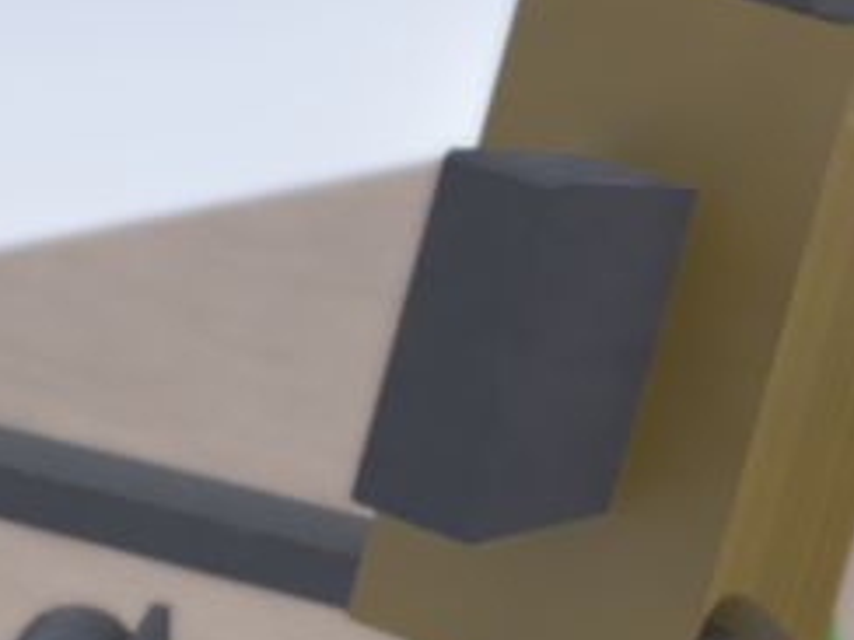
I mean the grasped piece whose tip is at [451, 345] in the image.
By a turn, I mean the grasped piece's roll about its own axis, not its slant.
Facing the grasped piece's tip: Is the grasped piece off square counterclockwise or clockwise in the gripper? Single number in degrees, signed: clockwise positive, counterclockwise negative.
+6
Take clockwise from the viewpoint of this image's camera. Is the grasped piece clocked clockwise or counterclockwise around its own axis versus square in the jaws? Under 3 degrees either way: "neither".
Clockwise
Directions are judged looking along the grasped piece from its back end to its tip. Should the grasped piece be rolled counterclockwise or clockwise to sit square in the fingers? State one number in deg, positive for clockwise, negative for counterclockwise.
+6
